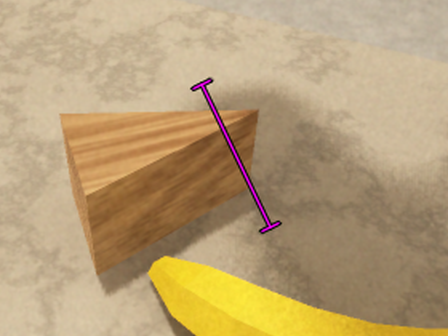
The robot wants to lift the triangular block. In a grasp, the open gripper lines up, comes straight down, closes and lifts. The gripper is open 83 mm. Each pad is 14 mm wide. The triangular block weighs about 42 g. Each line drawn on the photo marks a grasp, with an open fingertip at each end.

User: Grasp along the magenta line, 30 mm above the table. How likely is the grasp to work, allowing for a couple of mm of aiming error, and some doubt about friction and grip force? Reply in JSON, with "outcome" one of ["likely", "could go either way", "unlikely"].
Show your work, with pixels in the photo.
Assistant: Open fingertips: (201, 84) and (270, 227)
Way in: clear.
The fingers overlap it by 14 mm from their tips.
Width at the pads: 10 mm
Once gripped, the pads press on it about 15° from head-on.
Weight: about 42 g
Center of mass: (140, 179), 37 mm horizontally from the middle of where it's gripped
The pads can hold that.
Answer: {"outcome": "likely"}
